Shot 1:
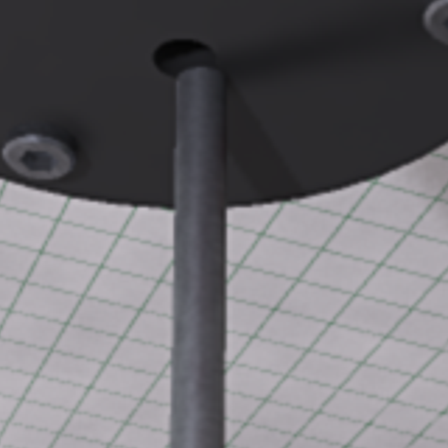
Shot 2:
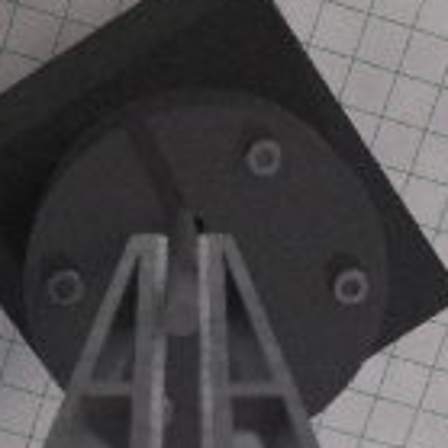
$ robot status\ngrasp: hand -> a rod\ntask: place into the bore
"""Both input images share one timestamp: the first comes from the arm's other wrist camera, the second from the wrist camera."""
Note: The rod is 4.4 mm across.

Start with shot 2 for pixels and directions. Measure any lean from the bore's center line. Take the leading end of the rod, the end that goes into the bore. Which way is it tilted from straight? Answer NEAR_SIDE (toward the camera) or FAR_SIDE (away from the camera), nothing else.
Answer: FAR_SIDE
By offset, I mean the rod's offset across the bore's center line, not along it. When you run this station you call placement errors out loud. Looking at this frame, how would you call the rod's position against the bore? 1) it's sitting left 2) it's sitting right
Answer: 1
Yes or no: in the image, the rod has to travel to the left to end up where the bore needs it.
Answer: No
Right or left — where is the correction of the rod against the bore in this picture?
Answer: Right
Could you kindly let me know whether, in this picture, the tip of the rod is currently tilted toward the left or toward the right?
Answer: The tip is tilted toward the right.
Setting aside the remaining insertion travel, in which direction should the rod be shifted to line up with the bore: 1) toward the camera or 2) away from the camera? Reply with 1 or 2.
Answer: 2
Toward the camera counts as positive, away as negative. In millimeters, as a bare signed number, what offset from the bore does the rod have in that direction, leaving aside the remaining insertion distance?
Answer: 2.4
